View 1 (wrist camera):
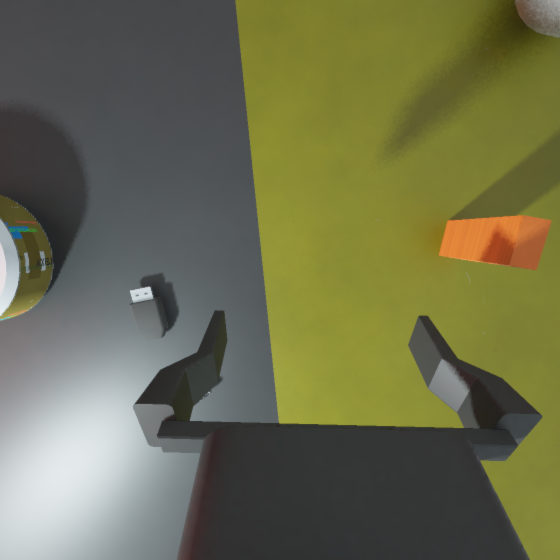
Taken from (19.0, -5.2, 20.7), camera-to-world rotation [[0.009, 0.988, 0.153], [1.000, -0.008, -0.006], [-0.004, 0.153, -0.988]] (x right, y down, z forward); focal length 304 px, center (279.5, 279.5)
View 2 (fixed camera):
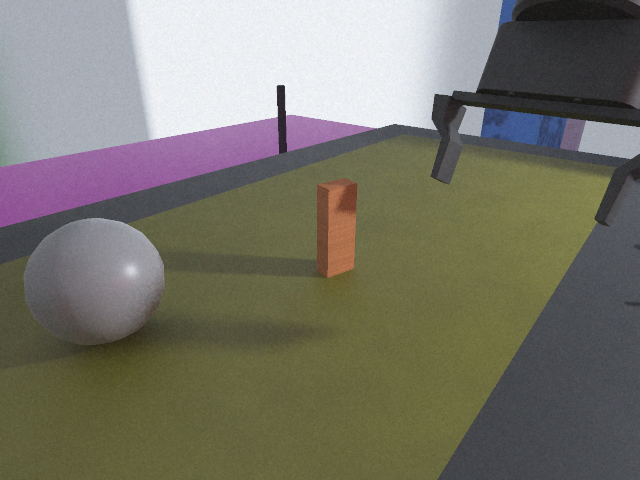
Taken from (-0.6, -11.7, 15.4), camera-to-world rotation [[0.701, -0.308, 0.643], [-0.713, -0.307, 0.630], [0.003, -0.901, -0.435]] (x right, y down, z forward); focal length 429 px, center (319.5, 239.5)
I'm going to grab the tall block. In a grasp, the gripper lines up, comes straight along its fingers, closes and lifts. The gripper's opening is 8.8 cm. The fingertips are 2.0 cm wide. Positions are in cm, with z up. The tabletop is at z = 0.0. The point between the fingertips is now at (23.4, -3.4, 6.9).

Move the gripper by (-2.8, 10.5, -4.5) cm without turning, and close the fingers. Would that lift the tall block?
Yes.

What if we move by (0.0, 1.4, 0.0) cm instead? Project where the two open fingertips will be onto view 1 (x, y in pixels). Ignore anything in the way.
(254, 326) and (441, 331)

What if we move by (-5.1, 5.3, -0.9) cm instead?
(336, 215) and (522, 219)
